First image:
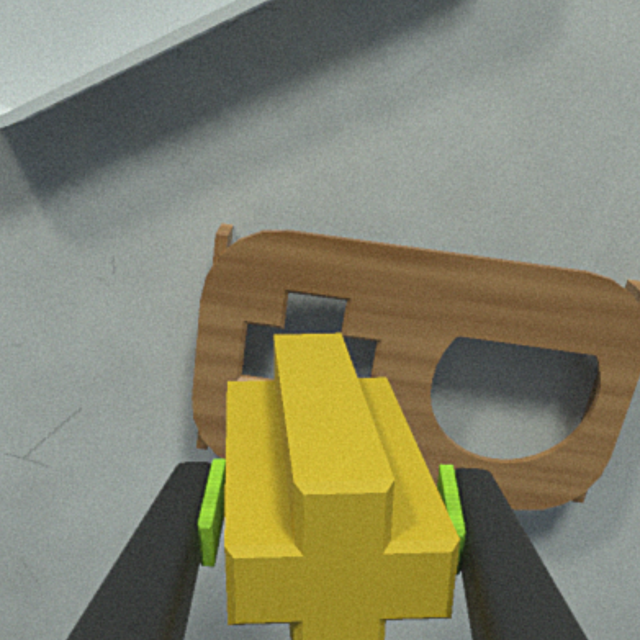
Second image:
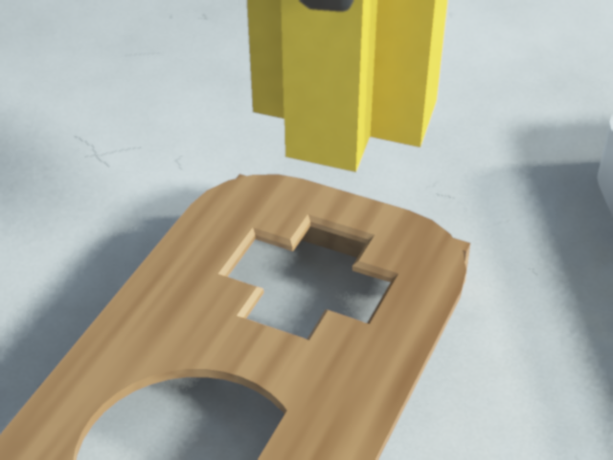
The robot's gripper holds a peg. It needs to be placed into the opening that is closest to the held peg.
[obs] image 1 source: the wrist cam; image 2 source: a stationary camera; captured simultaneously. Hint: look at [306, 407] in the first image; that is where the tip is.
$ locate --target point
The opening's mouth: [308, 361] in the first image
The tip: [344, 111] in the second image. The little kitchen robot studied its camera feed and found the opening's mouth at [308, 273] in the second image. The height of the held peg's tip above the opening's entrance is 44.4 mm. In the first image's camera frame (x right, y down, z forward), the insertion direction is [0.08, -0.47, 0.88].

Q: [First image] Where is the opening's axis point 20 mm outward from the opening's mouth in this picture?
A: [305, 392]
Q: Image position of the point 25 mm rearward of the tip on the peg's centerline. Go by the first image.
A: [317, 462]
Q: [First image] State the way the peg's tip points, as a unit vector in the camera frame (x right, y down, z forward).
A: [-0.03, -0.45, 0.89]
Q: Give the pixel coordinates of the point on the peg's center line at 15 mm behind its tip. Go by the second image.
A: [346, 47]
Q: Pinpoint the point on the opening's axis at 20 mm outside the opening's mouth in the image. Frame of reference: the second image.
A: [308, 201]
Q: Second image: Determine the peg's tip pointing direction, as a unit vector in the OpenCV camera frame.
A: [0.01, 0.66, 0.75]
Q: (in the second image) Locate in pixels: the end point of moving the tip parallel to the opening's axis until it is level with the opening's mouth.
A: [339, 284]
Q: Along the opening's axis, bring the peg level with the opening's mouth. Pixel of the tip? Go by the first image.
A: [313, 333]
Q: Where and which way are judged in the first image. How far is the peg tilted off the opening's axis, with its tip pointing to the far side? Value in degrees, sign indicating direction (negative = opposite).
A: +2
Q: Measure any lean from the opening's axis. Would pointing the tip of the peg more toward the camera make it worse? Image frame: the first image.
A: No
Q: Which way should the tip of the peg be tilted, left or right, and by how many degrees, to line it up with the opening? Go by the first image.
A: Right, 6 degrees
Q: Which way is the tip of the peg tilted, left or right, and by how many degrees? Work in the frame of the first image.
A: Left, 6 degrees
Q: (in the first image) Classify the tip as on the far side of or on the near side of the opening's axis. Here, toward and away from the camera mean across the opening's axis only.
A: Near side
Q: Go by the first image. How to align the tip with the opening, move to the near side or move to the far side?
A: Far side
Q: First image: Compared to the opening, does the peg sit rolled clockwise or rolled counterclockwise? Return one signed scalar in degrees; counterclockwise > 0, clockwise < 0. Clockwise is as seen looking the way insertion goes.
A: +8
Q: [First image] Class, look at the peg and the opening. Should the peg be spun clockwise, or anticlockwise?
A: clockwise
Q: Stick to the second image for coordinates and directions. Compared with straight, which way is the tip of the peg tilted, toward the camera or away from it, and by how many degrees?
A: Away from the camera, 7°
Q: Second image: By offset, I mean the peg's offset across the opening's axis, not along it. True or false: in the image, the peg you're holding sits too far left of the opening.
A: False
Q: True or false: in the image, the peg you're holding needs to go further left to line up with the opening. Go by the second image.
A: True
